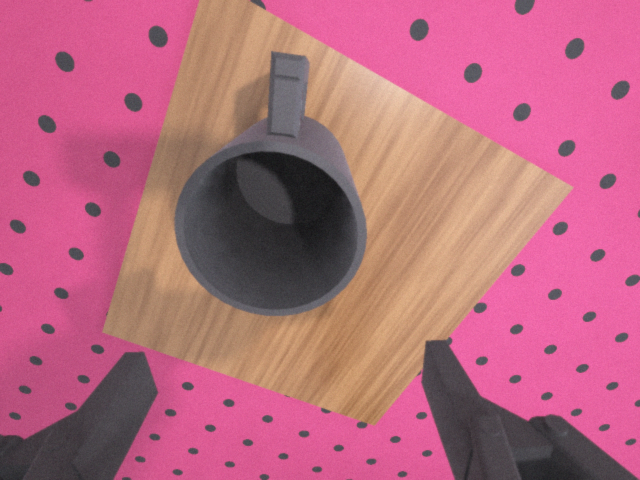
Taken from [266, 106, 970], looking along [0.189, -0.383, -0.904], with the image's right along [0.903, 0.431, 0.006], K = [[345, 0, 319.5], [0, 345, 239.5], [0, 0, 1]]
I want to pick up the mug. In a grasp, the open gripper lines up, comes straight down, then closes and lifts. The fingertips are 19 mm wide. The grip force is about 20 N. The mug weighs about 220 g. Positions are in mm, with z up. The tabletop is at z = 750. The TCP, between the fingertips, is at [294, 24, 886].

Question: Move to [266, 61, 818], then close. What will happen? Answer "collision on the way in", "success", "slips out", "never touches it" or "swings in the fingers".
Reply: success

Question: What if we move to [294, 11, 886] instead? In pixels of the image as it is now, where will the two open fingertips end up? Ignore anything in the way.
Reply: [142, 398] and [402, 388]

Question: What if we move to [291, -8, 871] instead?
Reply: [140, 394] and [361, 386]

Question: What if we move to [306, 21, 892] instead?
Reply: [179, 405] and [454, 395]

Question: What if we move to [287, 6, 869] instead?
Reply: [139, 365] and [369, 356]

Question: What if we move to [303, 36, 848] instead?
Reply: [219, 289] and [432, 280]

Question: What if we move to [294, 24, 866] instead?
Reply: [176, 331] and [409, 322]

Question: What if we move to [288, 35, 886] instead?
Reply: [141, 343] and [424, 332]

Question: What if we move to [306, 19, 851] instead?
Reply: [212, 326] and [418, 317]
